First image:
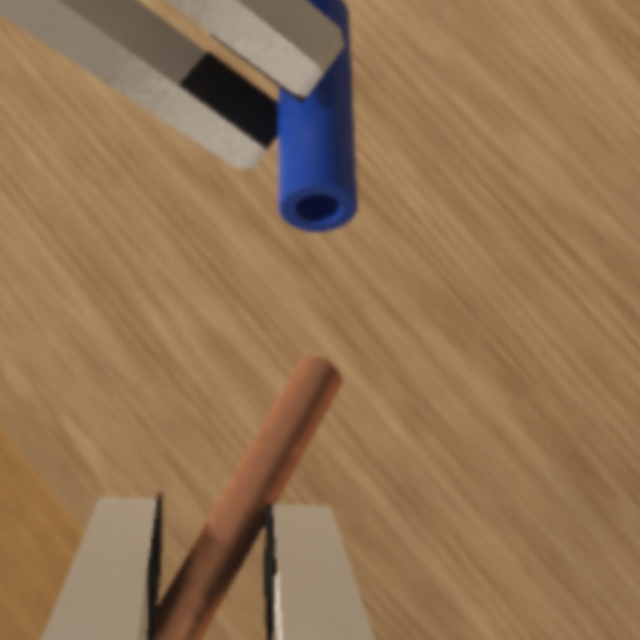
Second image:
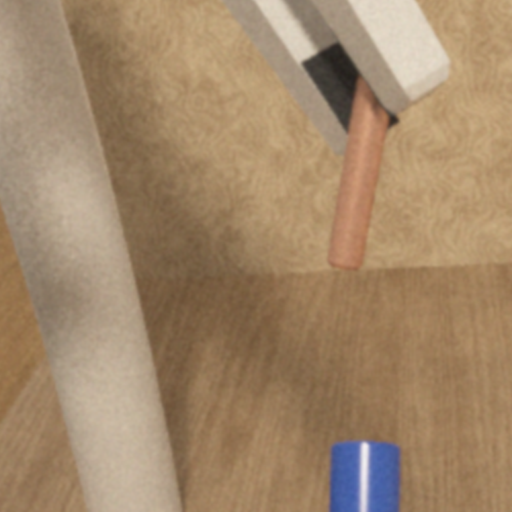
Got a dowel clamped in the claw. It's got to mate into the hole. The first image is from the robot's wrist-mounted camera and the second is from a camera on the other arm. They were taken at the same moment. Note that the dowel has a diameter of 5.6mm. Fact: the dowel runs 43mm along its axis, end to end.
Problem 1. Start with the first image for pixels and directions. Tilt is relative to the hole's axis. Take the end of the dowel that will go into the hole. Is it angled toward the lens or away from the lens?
Away from the lens

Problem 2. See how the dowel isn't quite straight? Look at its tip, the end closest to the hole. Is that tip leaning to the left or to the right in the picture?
Right

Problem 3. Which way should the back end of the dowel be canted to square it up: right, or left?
It should be canted right.

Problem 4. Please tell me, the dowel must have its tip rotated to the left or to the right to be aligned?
To the left.

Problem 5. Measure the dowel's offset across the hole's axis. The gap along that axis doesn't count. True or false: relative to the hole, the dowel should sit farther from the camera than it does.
True

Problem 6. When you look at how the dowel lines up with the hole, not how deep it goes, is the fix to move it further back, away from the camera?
Yes

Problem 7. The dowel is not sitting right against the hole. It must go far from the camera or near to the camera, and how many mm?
Far from the camera, by 4.4 mm.
